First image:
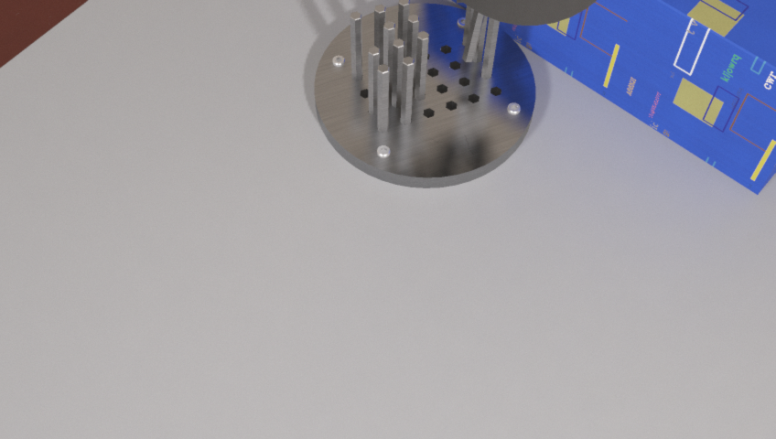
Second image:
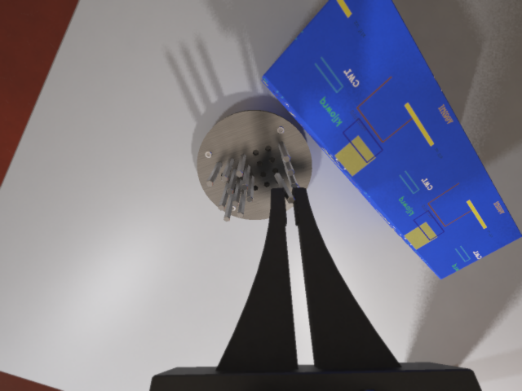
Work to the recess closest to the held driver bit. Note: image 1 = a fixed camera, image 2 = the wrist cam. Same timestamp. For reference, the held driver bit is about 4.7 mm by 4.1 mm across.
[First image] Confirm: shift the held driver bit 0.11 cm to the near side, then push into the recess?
Not yet. Tilt the held driver bit's tail end 5° left and 4° to the near side, pivoting on its tip. Turn it 17° counterclockwise, as seen from its tail end. Then make that move, and slide it straight in.
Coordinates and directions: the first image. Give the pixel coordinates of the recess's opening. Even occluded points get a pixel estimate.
(464, 81)
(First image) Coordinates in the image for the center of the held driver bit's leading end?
(467, 58)
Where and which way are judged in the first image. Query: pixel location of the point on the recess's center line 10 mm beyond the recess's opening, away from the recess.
(466, 66)
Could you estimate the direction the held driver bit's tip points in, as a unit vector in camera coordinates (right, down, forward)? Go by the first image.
[-0.11, 0.56, 0.82]
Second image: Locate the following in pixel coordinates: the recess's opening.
(275, 170)
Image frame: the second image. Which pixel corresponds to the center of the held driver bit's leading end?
(277, 175)
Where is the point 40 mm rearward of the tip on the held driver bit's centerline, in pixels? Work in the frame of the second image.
(290, 198)
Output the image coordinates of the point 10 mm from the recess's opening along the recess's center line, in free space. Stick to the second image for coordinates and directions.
(276, 175)
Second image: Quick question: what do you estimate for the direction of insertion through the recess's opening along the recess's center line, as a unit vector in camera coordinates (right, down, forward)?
[-0.01, -0.45, 0.89]
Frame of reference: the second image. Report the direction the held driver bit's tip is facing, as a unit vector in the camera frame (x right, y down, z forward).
[-0.11, -0.41, 0.91]
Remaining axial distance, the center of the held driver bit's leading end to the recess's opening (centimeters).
1.31 cm
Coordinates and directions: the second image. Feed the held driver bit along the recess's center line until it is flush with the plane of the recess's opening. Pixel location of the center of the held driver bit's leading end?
(276, 169)
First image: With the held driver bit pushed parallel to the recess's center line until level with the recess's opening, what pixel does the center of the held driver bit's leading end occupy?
(465, 79)
